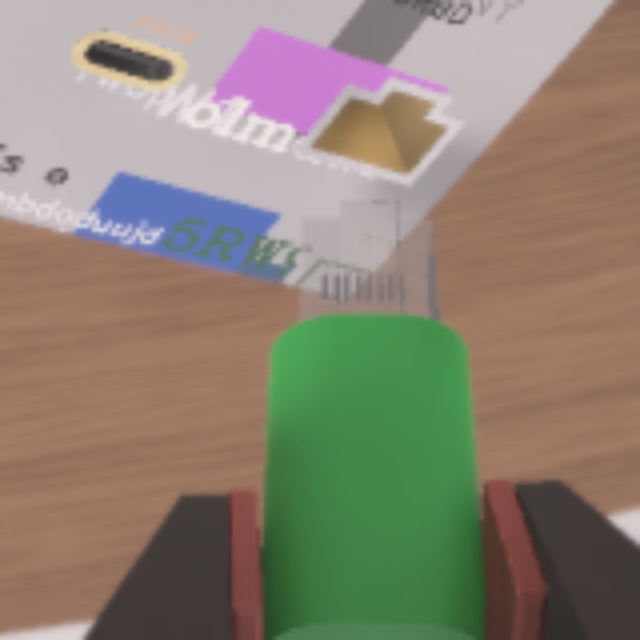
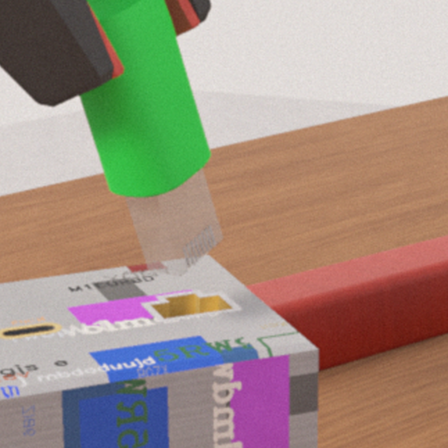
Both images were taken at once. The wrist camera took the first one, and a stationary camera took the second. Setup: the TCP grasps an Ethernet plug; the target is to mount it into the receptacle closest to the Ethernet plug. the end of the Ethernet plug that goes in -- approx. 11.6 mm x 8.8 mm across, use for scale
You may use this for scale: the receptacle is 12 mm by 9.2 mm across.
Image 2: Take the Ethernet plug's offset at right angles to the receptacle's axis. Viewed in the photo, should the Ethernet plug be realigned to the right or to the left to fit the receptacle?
Right
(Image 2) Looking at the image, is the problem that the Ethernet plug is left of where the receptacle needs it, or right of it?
It's left of it.
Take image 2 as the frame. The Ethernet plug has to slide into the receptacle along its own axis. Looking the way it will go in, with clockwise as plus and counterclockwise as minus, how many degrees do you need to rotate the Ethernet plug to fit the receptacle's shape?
+32°
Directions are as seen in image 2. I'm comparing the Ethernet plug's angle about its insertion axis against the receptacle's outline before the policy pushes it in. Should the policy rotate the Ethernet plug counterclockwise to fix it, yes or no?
No.
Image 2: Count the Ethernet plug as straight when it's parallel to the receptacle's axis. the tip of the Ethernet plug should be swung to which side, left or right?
left
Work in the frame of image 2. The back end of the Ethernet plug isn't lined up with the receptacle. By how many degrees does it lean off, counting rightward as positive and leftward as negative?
-15°
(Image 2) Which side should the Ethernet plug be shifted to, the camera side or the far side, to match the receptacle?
The far side, 4.8 mm.
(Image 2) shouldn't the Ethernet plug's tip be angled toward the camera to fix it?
yes
